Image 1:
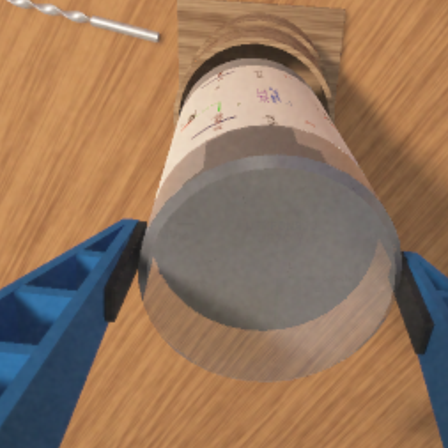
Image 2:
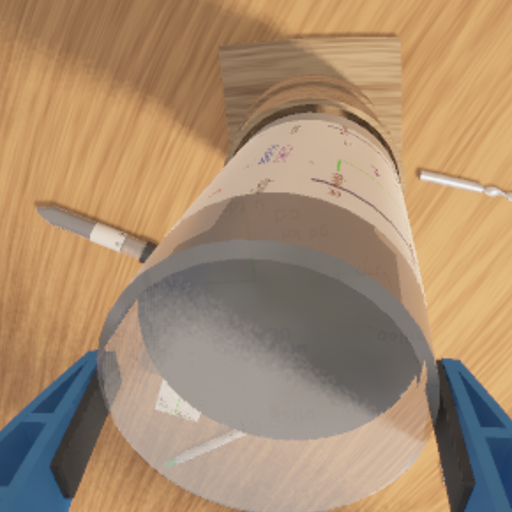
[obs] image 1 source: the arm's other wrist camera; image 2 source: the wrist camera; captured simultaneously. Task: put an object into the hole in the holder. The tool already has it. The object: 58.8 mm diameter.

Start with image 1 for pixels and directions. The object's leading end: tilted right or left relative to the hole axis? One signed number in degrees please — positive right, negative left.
-4
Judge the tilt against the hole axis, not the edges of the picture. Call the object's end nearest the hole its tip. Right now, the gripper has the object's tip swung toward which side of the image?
Left
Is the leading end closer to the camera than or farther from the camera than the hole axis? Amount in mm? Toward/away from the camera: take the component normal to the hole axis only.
farther, 1.2 mm
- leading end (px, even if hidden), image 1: (252, 133)
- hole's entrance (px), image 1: (254, 123)
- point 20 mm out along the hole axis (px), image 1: (252, 137)
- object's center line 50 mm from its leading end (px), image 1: (258, 177)
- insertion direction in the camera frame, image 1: [-0.01, -0.48, 0.88]
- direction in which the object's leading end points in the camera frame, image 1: [-0.08, -0.49, 0.87]
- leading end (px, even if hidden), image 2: (315, 192)
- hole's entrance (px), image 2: (313, 187)
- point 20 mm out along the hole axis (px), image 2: (313, 204)
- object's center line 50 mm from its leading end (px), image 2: (300, 246)
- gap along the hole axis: 10.2 mm
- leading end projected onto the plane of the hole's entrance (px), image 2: (315, 184)
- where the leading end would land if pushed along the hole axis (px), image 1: (253, 126)
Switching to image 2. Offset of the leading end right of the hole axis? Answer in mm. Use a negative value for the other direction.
0.4
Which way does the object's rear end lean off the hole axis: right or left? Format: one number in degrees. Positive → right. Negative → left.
-4
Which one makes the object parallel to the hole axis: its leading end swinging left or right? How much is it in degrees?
left, 4 degrees
